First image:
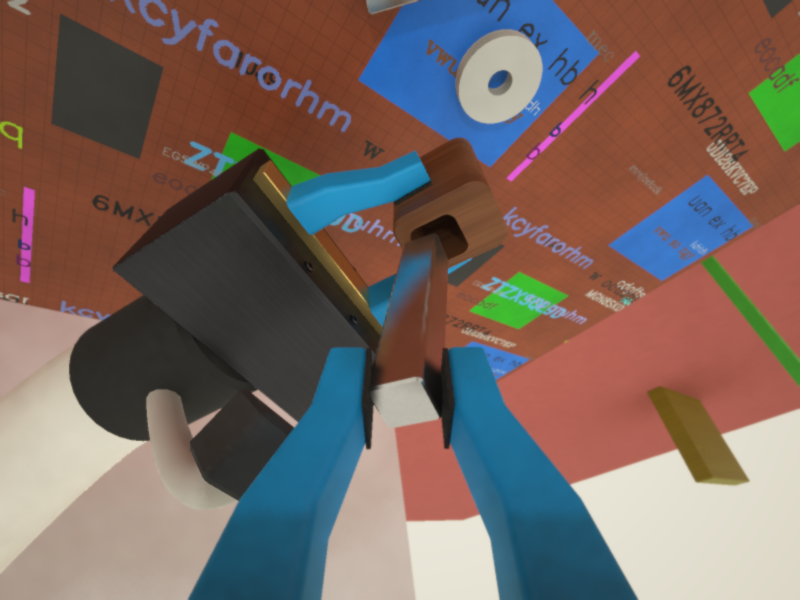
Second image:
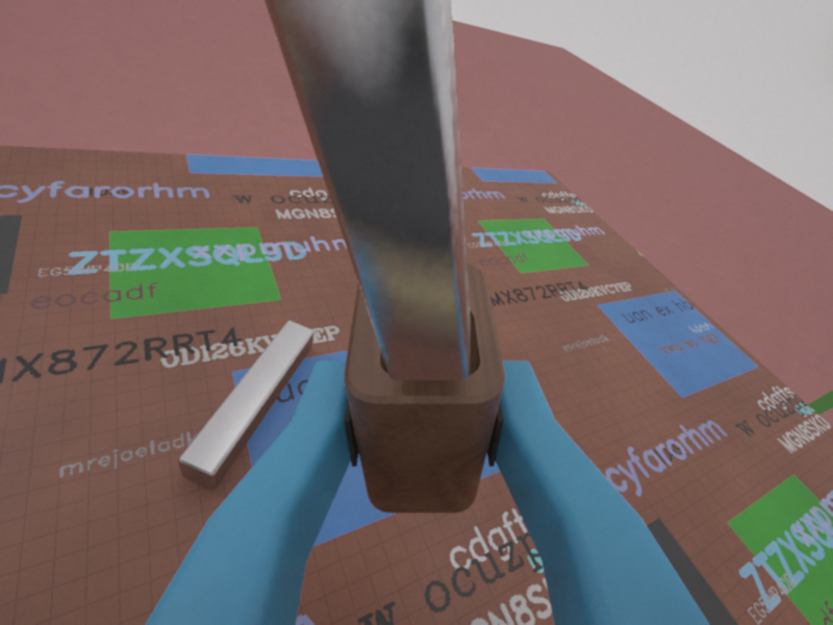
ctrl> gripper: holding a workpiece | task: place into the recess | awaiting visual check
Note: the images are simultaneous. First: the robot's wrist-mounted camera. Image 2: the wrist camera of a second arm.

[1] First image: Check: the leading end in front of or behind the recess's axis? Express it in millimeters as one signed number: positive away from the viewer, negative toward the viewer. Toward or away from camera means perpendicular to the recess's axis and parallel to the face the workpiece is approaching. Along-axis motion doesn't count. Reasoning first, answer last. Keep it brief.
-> The first image: leading end at (426, 253), recess at (439, 241)
The second image: leading end at (431, 348), recess at (429, 338)
Let g be the gap along the axis, d the offset away from the first image's camera, and s the offset to the right in the first image
s ≈ -5.9 mm
In the first image it looks 3.8 mm out along the axis: 0.51 g + 0.86 d + 0.03 s = 3.8
In the second image it looks -2.1 mm out along the axis: 0.67 g - 0.22 d + 0.71 s = -2.1
Solving: g = 3.9 mm, d = 2.3 mm
Final answer: 2.3
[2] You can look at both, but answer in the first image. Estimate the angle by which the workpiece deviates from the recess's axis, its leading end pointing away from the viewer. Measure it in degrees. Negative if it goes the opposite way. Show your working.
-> Leading end at (426, 253)
50 mm back along its center line: (415, 327)
If it were straight, that would be at (434, 338)
The difference has a component of 12.2 px toward the viewer
At about 2.38 px/mm, that's 12.2 / 2.38 = 5.1 mm
Its tail end leans asin(5.1 / 50) = 6° that way, so its leading end points away from the viewer
Final answer: 6
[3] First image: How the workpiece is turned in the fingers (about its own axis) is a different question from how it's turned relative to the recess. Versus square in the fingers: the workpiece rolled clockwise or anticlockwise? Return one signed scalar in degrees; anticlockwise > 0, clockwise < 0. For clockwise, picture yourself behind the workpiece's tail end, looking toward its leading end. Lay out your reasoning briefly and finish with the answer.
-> Across its leading end, its midline runs from (411, 258) to (441, 248)
Square in the fingers, that would run from (409, 252) to (442, 254)
So it's rolled about 23° anticlockwise
Final answer: 23
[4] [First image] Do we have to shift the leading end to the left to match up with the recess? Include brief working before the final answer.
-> Leading end at (426, 253), recess at (439, 241)
Gap along the axis ≈ 4.0 mm
Pushed straight in, it lands at (425, 248)
Its miss has a component of 14.4 px to the left
Scale that way ≈ 2.43 px/mm
Offset = 14.4 / 2.43 = 5.9 mm
Final answer: no
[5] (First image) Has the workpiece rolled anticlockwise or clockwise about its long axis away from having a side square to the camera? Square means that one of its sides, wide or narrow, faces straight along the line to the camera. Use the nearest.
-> anticlockwise
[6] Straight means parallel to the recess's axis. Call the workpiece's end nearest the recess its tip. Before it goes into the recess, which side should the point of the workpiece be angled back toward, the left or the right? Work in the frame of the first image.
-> It should be angled back toward the left.
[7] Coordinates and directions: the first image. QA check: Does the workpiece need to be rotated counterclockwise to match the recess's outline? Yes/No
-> Yes
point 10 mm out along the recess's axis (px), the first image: (441, 254)
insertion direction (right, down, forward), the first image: [0.00, -0.62, 0.78]
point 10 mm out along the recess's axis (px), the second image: (430, 303)
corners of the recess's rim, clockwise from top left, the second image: (384, 305), (472, 305), (482, 376), (378, 376)
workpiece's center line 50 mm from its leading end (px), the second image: (378, 58)
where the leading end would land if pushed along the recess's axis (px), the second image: (430, 361)
